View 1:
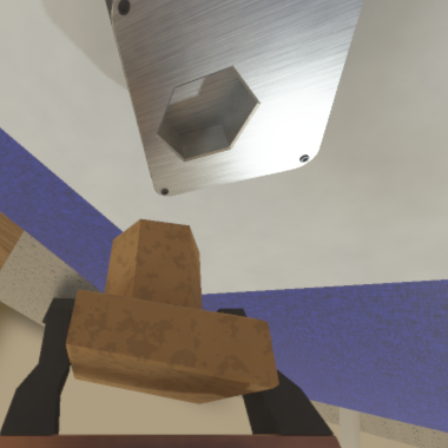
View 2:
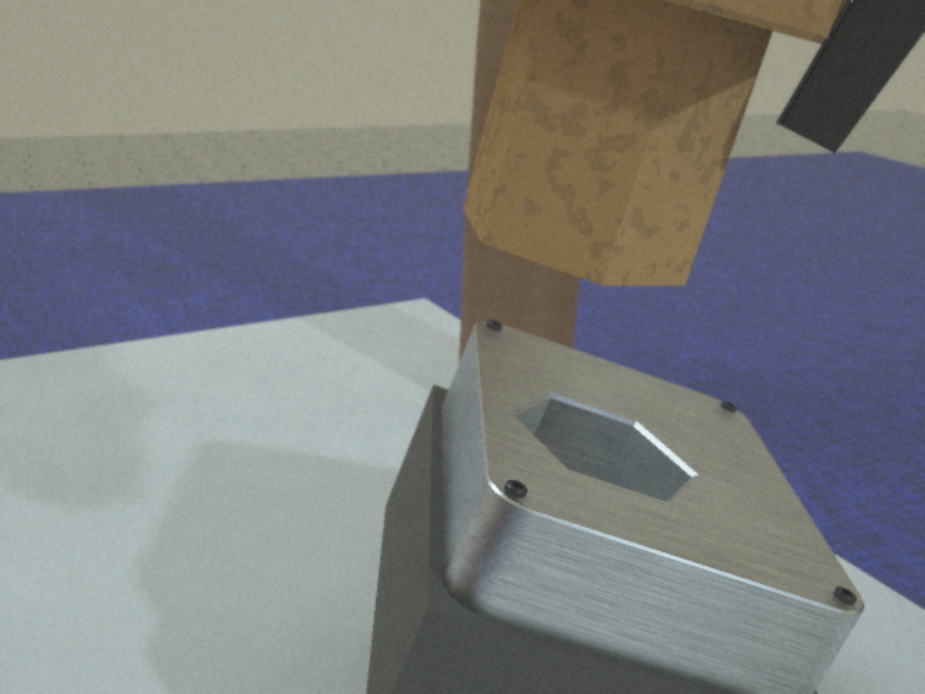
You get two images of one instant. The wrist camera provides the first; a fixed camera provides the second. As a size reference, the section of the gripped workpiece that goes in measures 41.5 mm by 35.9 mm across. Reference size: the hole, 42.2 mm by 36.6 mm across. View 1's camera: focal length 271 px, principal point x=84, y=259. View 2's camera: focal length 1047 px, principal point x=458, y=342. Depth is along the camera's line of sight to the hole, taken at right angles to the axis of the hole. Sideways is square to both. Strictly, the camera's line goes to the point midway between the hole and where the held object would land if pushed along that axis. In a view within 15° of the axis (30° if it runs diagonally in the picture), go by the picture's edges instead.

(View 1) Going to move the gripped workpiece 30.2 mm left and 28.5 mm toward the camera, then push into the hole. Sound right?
Not yet. That move goes the wrong way. Tilt the gripped workpiece's tail end 6° right, pivoting on its leading end. Twist it 23° counterclockwise, as seen from its tail end. Move the gripped workpiece 30.2 mm right and 28.5 mm toward the camera. Then guide it straight in.
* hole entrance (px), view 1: x=204, y=121
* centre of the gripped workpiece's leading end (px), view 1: x=155, y=246
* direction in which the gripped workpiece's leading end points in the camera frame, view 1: [0.18, -0.83, 0.52]
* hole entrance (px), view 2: x=605, y=443
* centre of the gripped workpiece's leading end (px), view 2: x=570, y=245
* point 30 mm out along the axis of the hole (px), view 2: x=662, y=321
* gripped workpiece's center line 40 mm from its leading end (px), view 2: x=641, y=12
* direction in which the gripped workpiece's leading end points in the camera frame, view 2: [-0.25, 0.91, 0.34]
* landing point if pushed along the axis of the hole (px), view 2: x=479, y=461
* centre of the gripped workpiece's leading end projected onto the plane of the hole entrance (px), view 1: x=150, y=184

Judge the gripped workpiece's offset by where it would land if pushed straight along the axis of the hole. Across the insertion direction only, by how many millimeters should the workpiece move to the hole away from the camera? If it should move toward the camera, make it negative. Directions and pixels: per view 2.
+35.5 mm

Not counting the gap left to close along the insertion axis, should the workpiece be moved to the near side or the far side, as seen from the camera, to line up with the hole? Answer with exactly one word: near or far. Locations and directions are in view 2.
far

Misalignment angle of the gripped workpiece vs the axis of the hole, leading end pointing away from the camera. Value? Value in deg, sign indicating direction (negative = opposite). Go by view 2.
2

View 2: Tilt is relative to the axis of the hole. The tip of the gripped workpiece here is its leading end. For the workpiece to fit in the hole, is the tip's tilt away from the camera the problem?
Yes
